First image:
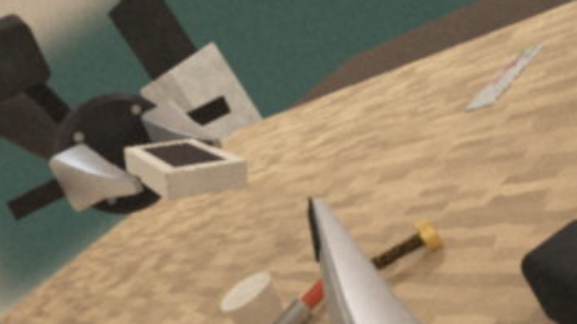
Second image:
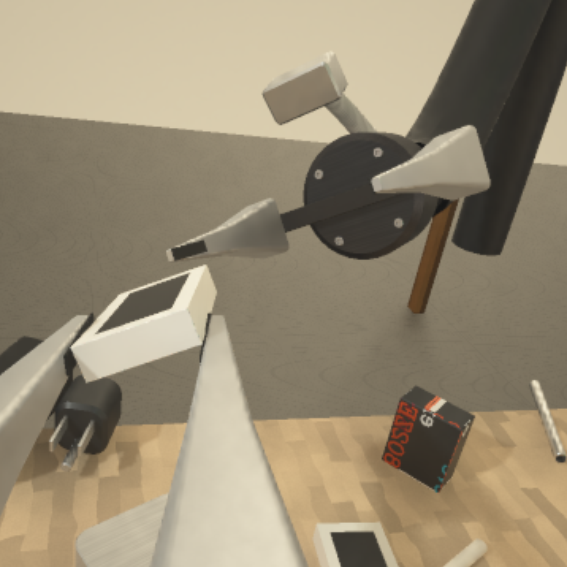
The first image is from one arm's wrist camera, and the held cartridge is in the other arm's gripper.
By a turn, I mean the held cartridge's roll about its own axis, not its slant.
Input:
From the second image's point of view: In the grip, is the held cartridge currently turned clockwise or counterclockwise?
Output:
Counterclockwise
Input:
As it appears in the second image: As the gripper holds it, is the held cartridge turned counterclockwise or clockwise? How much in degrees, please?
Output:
19 degrees counterclockwise
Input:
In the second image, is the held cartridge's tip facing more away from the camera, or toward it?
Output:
Away
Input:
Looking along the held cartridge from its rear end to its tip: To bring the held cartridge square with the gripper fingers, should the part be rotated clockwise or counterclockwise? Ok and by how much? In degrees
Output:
19 degrees clockwise
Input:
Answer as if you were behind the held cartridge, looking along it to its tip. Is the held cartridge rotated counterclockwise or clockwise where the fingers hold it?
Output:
Counterclockwise
